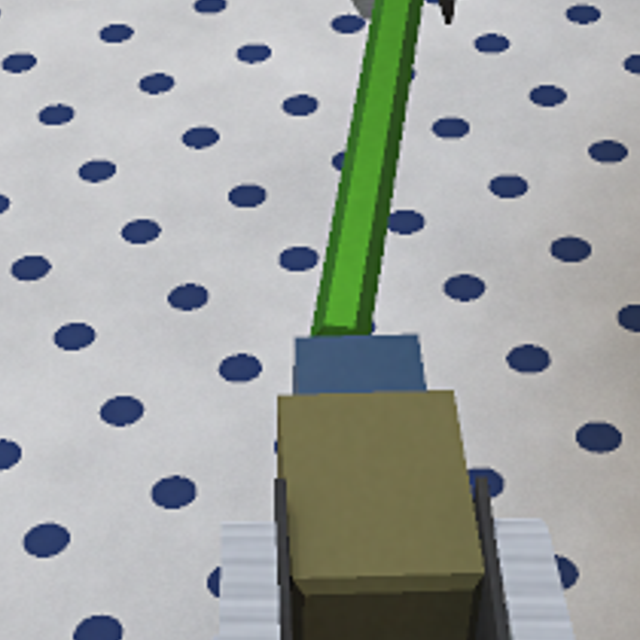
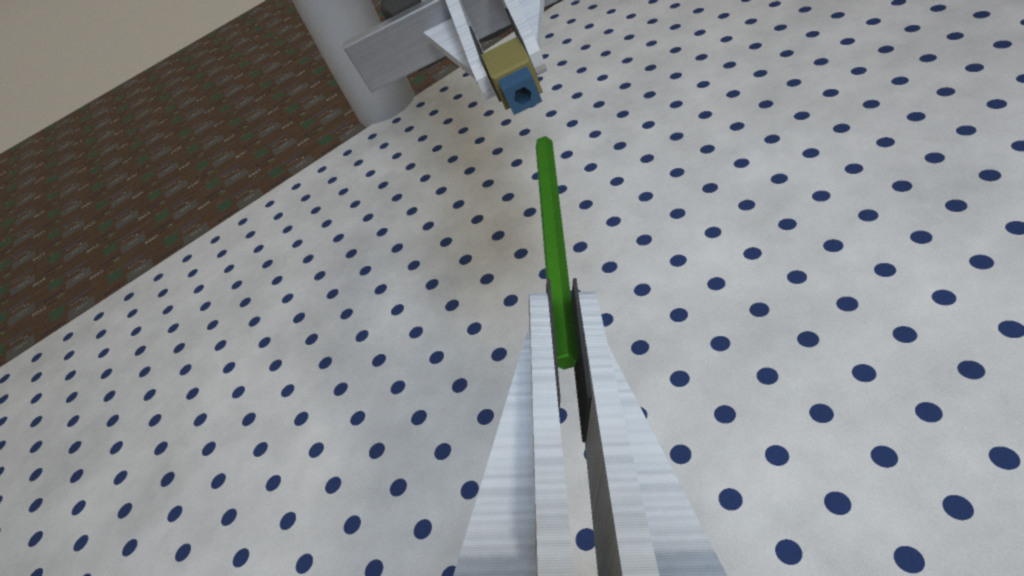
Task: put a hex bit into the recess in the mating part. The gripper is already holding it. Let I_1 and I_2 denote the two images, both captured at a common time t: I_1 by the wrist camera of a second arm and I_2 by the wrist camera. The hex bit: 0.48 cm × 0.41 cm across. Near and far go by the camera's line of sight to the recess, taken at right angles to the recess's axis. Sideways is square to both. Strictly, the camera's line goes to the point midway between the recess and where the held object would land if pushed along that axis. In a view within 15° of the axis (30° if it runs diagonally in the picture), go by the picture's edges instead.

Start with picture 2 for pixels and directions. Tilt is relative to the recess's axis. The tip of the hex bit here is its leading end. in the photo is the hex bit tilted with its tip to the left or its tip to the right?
right
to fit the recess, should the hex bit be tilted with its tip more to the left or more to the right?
left
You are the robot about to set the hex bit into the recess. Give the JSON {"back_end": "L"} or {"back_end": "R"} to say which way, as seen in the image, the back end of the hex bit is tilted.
{"back_end": "L"}
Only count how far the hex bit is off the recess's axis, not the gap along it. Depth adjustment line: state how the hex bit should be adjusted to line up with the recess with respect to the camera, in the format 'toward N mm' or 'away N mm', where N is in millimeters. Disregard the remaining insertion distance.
toward 8 mm
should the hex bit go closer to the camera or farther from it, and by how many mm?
closer to the camera, 8 mm
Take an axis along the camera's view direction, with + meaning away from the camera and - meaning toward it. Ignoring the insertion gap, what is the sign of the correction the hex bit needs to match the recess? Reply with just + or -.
-
